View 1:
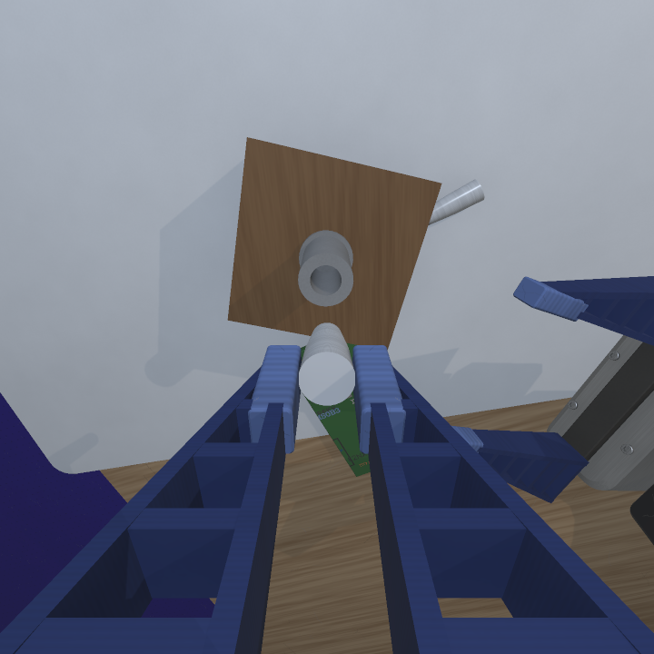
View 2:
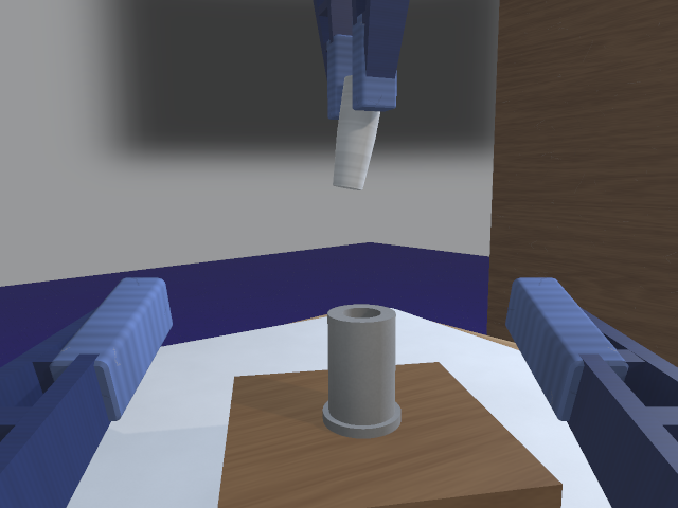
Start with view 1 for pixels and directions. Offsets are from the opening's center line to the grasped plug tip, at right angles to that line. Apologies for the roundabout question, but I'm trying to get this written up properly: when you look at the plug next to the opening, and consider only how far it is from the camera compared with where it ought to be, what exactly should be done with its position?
Move it closer to the camera

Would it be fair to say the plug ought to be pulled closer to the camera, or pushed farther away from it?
pulled

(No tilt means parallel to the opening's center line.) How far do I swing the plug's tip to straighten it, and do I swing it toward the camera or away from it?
11°, toward the camera
